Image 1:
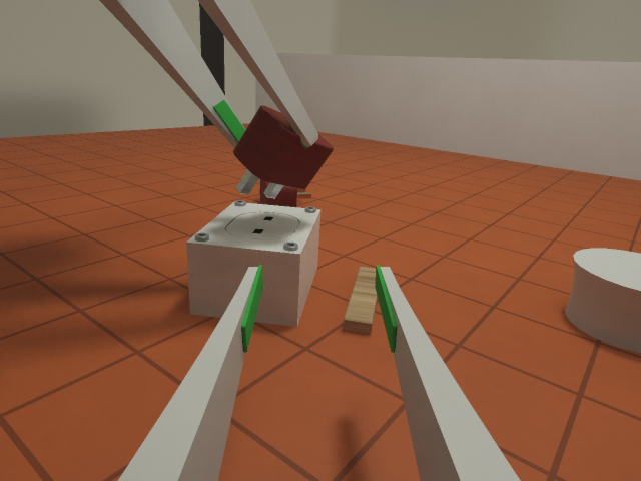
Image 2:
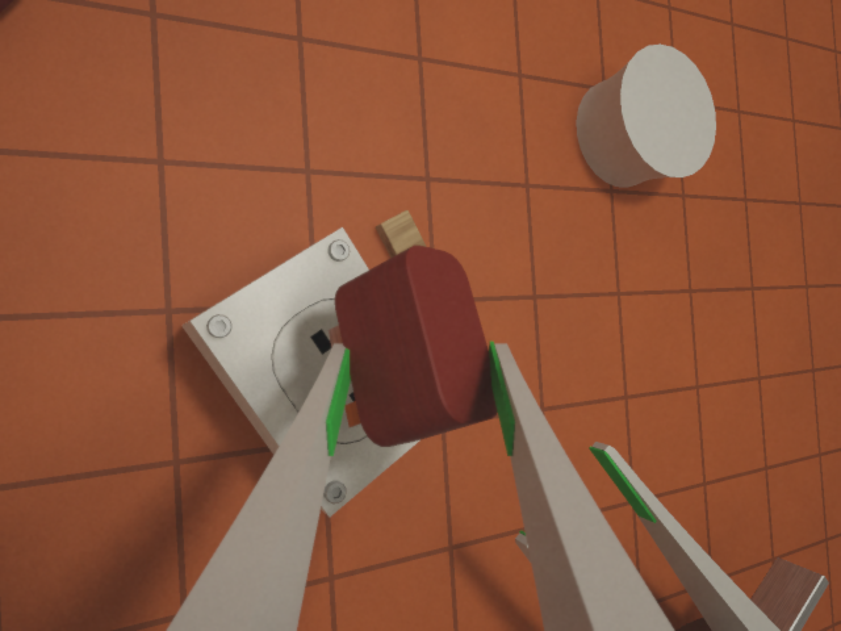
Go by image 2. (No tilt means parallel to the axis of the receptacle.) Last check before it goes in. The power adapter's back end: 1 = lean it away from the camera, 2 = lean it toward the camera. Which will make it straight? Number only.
2

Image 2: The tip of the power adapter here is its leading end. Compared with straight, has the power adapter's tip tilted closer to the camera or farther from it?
Closer to the camera.

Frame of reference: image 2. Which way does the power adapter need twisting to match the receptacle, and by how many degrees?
Counterclockwise, 30.5°

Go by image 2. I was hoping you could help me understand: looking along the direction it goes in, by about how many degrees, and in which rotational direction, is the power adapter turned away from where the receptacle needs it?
30.5° clockwise

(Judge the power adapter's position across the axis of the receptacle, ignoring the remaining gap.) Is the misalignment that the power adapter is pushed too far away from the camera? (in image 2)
No

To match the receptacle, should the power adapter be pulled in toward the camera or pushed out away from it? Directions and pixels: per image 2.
Pushed out

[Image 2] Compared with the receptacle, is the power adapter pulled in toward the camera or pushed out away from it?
Pulled in

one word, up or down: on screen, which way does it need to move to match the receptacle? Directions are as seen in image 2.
up

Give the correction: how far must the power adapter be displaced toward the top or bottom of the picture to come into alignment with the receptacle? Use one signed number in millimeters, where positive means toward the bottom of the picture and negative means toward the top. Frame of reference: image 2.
-2.1 mm

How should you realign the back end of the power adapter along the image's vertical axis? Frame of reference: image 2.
Tilt it down
